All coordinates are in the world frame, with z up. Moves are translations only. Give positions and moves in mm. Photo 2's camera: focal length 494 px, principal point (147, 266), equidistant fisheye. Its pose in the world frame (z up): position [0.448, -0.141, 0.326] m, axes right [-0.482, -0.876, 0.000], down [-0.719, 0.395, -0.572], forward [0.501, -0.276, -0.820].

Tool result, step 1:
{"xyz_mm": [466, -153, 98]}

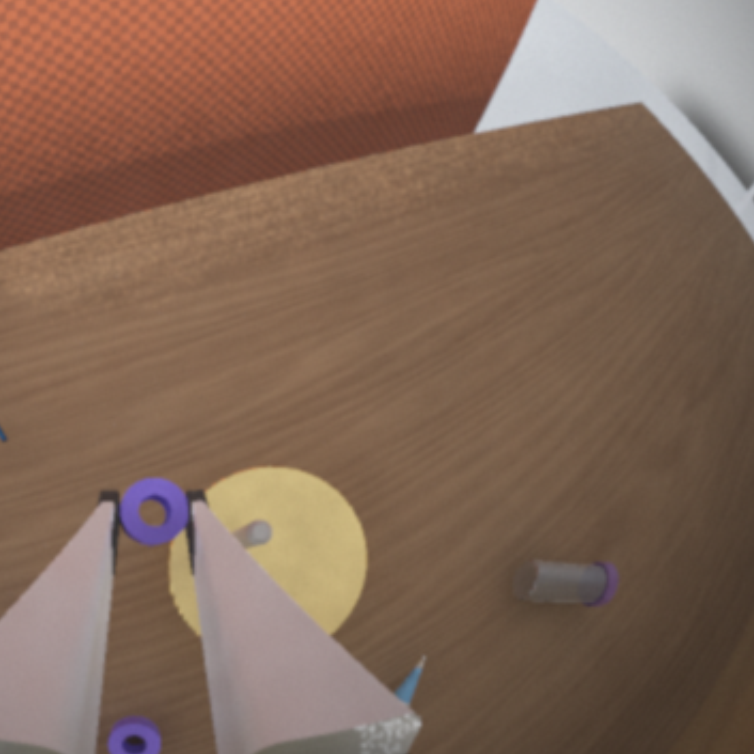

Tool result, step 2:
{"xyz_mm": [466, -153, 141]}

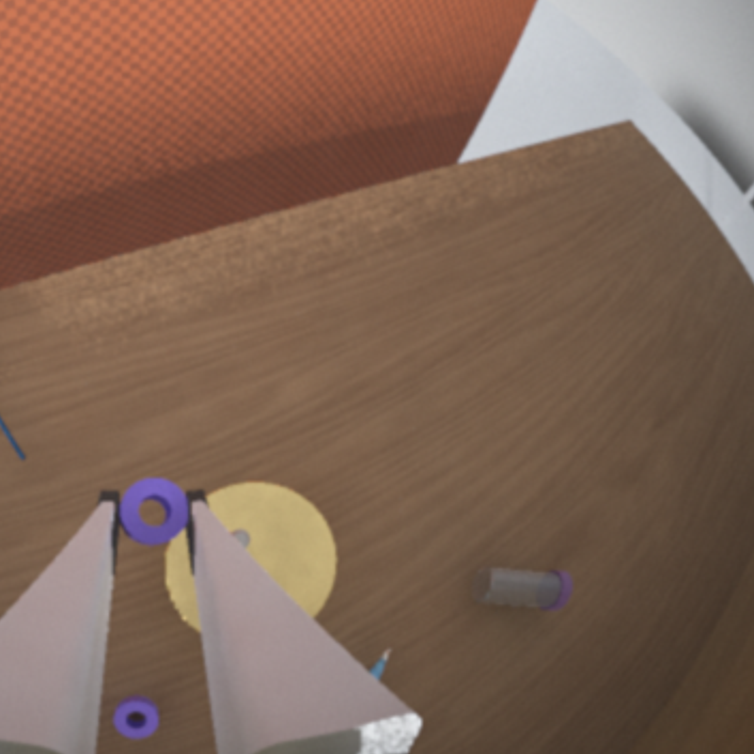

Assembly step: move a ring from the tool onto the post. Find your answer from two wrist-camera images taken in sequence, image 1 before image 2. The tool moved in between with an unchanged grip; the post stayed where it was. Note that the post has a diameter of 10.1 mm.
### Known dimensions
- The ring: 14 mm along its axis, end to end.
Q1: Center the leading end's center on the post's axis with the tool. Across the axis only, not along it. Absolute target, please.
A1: [439, -185, 141]
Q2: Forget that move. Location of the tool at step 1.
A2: [466, -153, 98]
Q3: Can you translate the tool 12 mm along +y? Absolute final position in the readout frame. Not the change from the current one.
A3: [466, -141, 141]
